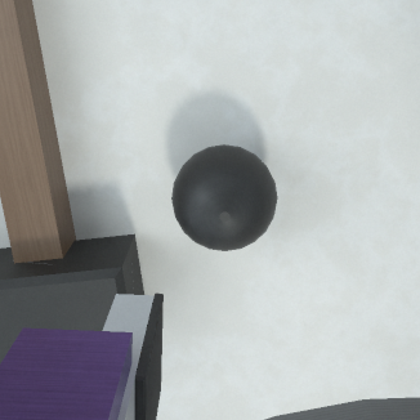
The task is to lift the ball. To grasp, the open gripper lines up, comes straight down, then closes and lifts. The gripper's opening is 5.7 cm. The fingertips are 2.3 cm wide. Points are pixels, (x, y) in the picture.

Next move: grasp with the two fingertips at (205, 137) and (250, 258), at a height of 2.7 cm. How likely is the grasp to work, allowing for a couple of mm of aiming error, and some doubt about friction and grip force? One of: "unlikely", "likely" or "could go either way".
likely
